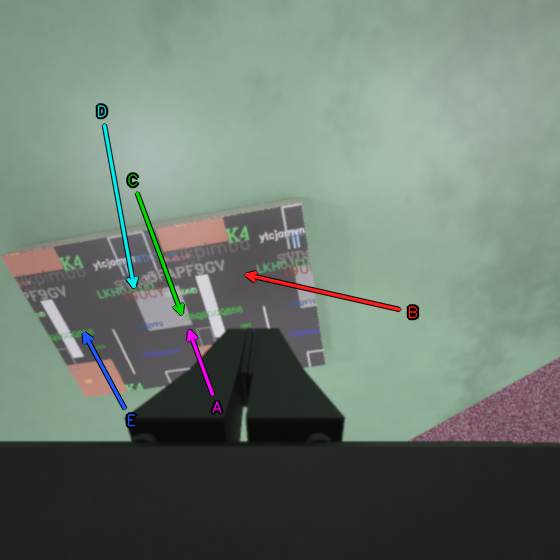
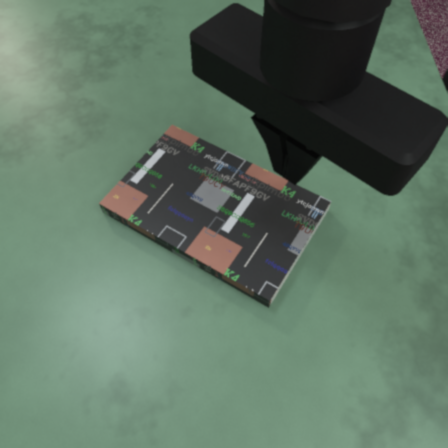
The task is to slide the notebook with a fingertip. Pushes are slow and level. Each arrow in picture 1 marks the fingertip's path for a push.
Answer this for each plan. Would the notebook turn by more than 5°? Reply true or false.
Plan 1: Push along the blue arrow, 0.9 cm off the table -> true
